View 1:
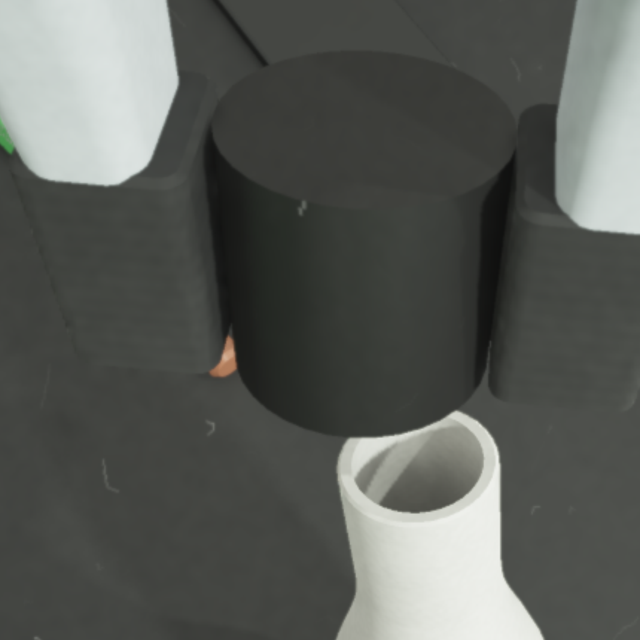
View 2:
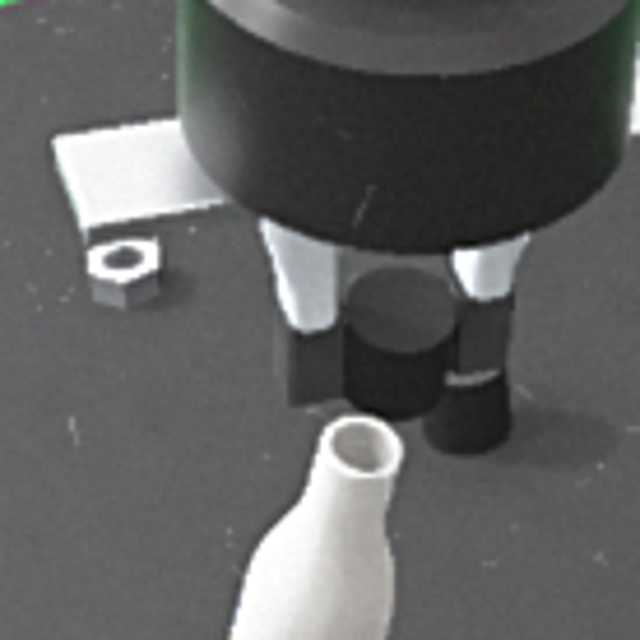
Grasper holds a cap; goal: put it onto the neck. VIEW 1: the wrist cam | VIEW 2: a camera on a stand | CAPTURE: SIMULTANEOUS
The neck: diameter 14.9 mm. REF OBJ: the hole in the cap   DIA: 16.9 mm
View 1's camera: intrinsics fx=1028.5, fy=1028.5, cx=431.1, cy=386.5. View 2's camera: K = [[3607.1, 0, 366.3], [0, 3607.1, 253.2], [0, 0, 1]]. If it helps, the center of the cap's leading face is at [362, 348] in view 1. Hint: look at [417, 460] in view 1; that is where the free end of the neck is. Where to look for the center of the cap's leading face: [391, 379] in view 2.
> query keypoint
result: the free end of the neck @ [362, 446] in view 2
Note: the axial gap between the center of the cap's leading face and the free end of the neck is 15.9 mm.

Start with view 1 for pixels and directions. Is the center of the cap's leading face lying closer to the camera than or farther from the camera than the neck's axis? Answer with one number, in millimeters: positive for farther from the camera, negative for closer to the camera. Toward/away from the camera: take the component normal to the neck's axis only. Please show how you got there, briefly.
View 1: leading end at [362, 348], neck at [417, 460]
View 2: leading end at [391, 379], neck at [362, 446]
Let g be the gap along the axis, d the offset away from view 1's camera, and s the offset to the right in view 1
s ≈ -3.6 mm
In view 1 it looks 9.3 mm out along the axis: 0.66 g + 0.75 d + 0.02 s = 9.3
In view 2 it looks 13.1 mm out along the axis: 0.66 g - 0.58 d - 0.48 s = 13.1
Solving: g = 15.9 mm, d = -1.5 mm
Answer: -1.5

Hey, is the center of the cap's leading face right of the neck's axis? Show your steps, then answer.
Leading end at [362, 348], neck at [417, 460]
Gap along the axis ≈ 15.9 mm
Pushed straight on, it lands at [380, 478]
Its miss has a component of 39.1 px left
Scale that way ≈ 10.98 px/mm
Offset = 39.1 / 10.98 = 3.6 mm
Answer: No

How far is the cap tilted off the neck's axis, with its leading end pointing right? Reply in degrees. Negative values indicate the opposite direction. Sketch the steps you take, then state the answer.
Leading end at [362, 348]
20 mm back along its center line: [366, 124]
If it were straight, that would be at [330, 124]
The difference has a component of 35.1 px right
At about 15.15 px/mm, that's 35.1 / 15.15 = 2.3 mm
Its back end leans asin(2.3 / 20) = 7° that way, so its leading end points left
Answer: -7

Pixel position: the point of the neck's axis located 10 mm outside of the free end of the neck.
[409, 382]

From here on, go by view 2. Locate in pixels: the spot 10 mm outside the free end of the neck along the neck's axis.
[372, 411]

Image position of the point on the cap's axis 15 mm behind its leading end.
[398, 327]

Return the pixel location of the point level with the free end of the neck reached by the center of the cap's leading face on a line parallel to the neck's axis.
[375, 435]

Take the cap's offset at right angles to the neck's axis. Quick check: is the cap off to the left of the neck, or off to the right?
It's off to the right.

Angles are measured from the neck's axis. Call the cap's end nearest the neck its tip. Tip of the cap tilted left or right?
Right

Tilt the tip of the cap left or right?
Left
